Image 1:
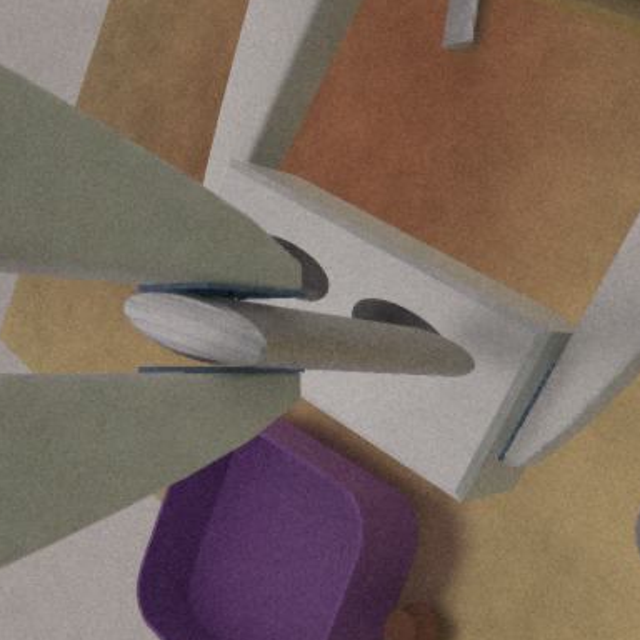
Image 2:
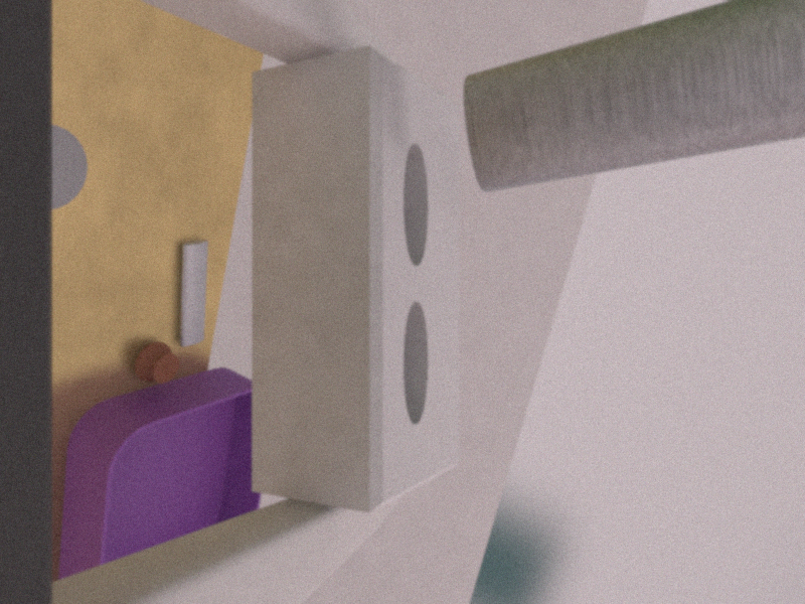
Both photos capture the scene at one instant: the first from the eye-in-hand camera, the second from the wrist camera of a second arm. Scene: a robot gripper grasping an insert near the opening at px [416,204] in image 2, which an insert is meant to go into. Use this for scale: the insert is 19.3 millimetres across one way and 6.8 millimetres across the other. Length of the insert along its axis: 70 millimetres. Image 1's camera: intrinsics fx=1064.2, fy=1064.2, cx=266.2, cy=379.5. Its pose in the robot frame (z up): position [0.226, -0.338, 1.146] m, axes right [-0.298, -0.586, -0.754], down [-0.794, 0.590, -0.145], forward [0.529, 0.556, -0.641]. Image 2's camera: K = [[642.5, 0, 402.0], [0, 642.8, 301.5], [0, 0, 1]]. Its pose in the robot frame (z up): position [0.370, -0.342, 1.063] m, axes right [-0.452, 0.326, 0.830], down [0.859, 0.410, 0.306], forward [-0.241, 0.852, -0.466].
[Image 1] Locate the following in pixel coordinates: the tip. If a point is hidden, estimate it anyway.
(421, 350)

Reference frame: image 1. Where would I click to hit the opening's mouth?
(400, 334)

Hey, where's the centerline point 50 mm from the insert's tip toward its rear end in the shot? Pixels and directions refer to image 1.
(278, 335)

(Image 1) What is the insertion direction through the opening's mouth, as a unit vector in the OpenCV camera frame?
[0.56, -0.01, 0.83]

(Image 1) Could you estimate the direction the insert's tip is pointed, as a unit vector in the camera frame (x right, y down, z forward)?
[0.48, 0.01, 0.87]

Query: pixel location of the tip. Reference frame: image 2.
(474, 135)

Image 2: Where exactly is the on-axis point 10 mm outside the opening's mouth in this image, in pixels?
(467, 200)

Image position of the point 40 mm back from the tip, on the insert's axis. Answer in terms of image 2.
(744, 73)

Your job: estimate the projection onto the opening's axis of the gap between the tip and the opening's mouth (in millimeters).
12 mm

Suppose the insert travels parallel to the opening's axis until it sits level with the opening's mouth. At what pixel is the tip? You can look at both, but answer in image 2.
(410, 143)

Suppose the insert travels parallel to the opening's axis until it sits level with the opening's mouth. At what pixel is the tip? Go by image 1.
(452, 351)

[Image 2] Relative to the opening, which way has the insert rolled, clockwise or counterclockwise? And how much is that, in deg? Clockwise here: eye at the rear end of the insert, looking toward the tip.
Counterclockwise, 12°

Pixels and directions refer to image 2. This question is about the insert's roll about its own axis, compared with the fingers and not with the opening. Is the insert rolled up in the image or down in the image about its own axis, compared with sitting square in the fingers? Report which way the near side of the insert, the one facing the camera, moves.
Up

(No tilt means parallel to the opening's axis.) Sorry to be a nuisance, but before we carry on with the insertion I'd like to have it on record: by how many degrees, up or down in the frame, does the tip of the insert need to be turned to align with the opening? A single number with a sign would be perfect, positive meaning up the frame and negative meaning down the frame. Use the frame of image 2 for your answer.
+5°

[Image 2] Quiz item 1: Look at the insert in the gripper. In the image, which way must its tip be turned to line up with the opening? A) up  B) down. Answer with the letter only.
A

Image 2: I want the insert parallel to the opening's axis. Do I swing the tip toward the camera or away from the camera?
Toward

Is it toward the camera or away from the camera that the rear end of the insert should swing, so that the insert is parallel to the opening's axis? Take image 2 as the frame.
Away

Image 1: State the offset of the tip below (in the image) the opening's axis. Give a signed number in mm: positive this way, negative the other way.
3

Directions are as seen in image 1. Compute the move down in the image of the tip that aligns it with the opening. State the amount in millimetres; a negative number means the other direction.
-3
